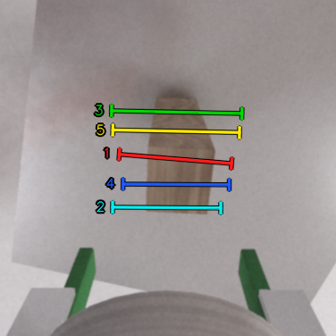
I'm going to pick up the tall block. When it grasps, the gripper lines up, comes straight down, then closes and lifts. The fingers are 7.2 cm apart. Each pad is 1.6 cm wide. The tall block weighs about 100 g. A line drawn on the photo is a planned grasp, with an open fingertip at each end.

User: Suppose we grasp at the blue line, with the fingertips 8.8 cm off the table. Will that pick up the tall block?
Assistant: Yes
